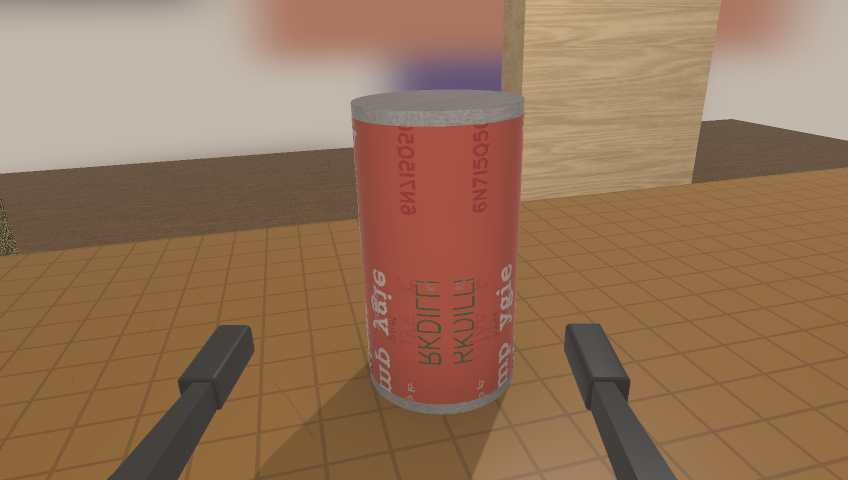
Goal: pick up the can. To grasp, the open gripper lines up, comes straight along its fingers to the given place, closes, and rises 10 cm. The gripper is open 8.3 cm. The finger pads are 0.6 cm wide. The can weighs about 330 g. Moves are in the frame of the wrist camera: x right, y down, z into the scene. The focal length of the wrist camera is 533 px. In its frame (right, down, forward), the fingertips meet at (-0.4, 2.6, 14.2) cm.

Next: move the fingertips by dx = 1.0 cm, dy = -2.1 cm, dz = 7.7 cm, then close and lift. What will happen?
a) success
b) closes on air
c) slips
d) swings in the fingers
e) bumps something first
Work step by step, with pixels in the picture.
Open fingertips: (337, 253) and (538, 251)
Their height above the table: 6.1 cm
Way in: clear.
The fingers overlap it by 2.6 cm from their tips.
Width at the pads: 6.3 cm
Once gripped, the pads press on it about 15° from head-on.
Weight: about 330 g
Center of mass: (439, 246)
The pads can hold that.
Answer: a
